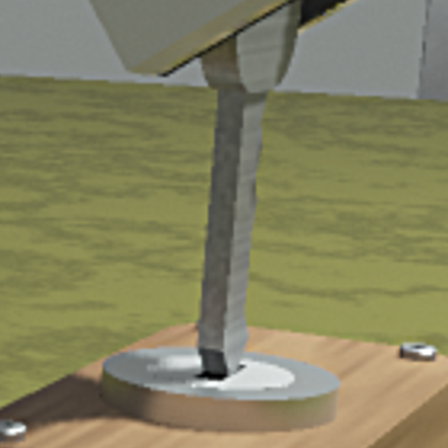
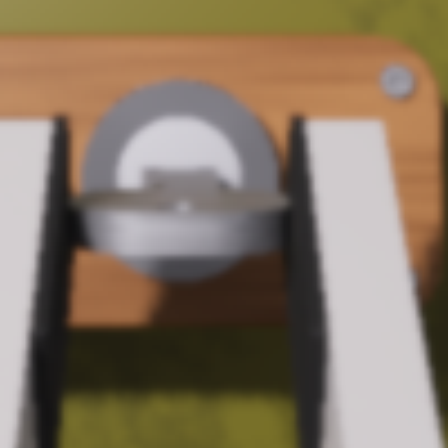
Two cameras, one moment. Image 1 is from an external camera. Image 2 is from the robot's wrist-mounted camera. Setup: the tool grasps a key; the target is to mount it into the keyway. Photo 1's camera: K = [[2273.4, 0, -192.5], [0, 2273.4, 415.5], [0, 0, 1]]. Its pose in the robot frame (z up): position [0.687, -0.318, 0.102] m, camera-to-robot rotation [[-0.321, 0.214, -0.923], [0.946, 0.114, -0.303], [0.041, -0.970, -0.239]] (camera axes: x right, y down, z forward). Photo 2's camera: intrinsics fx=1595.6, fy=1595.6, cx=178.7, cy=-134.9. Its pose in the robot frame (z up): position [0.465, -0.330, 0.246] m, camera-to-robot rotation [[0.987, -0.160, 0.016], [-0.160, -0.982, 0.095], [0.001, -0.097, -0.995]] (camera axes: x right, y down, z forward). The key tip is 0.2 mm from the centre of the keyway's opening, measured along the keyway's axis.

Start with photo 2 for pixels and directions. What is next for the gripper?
It's lined up and straight, so slide it straight in.
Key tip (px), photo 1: (220, 370)
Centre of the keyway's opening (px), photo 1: (220, 372)
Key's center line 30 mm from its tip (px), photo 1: (247, 69)
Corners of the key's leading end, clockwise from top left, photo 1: (203, 371), (212, 366), (237, 370), (229, 374)
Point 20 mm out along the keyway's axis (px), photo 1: (237, 173)
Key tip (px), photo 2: (178, 179)
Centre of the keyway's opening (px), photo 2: (179, 179)
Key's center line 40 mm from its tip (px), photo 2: (179, 221)
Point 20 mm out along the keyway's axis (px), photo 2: (179, 198)
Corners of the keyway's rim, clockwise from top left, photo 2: (141, 167), (216, 167), (216, 192), (141, 192)
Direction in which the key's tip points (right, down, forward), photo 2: [0.00, 0.10, 1.00]
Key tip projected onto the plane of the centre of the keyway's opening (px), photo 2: (178, 179)
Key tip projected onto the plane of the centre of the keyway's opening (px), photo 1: (220, 372)
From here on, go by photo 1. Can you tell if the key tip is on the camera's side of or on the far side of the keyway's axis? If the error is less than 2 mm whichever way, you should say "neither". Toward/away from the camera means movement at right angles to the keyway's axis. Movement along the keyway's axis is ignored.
neither
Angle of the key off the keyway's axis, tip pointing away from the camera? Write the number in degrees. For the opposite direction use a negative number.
0
